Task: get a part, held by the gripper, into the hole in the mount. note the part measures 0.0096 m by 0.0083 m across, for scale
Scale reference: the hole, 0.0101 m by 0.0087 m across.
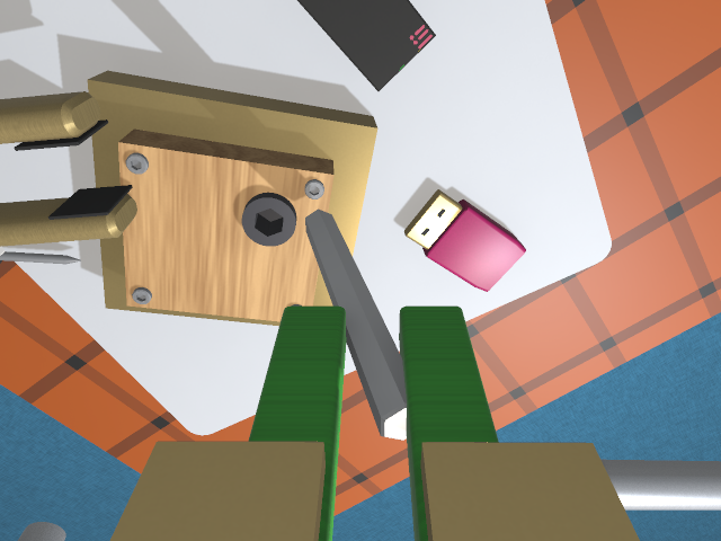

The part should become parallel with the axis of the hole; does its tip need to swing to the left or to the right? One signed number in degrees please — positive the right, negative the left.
+10.7
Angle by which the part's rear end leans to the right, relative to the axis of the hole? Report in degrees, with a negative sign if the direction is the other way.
+10.7
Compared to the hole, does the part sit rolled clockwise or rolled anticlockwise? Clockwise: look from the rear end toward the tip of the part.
anticlockwise
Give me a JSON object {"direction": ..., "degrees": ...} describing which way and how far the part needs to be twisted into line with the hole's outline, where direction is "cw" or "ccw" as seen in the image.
{"direction": "cw", "degrees": 11.1}
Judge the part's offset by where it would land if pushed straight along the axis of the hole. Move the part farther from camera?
Yes
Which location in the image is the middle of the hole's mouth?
(269, 222)
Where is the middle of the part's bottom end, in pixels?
(318, 222)
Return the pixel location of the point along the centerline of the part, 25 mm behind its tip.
(335, 263)
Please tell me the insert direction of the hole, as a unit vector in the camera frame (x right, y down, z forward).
[-0.08, -0.50, 0.86]
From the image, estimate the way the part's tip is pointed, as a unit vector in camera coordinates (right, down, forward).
[-0.26, -0.51, 0.82]
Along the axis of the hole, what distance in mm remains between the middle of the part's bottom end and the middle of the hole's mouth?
7.1 mm
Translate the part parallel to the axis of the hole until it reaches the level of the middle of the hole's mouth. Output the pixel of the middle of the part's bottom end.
(318, 212)
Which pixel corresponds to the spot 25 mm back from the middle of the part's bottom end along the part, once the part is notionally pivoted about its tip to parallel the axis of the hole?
(318, 262)
